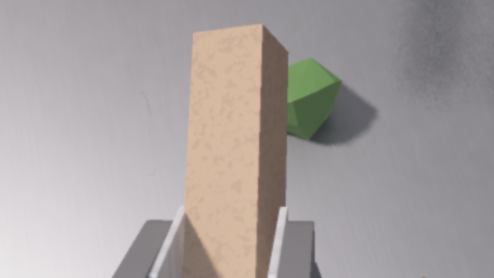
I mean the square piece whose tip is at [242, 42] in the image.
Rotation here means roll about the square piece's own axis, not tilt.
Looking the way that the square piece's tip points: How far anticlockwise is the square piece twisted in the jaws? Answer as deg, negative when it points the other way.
17
